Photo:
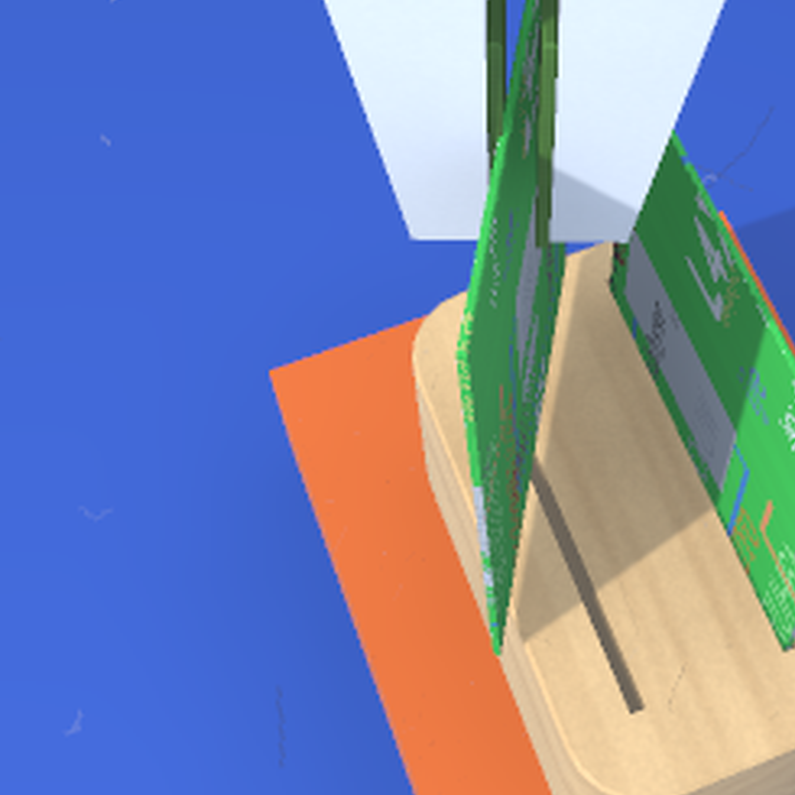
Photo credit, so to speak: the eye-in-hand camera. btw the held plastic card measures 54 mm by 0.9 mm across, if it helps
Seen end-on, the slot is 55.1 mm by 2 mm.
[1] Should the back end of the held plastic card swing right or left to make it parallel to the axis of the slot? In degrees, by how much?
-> 1° right
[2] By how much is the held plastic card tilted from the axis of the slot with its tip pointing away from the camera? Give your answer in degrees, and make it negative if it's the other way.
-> 1
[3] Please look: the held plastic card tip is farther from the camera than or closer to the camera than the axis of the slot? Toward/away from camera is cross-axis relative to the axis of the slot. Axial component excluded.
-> Farther
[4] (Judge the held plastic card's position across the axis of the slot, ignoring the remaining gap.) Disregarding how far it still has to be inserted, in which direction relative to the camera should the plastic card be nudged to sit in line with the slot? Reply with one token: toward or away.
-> toward
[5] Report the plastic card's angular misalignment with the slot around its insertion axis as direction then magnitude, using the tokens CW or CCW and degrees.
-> CW 31
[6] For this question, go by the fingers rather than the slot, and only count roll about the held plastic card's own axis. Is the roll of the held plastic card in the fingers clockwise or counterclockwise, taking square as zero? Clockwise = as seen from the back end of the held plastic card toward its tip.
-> Clockwise
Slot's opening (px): (550, 507)
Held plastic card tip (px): (531, 447)
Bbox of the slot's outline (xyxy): [467, 326, 644, 711]
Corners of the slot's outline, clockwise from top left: (467, 331), (481, 326), (644, 705), (629, 711)
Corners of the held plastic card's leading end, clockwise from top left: (558, 271), (564, 272), (502, 644), (495, 643)
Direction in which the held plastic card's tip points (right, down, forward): [0.03, 0.49, 0.87]
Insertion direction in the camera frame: [0.01, 0.51, 0.86]
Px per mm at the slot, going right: 7.9
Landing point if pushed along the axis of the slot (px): (531, 453)
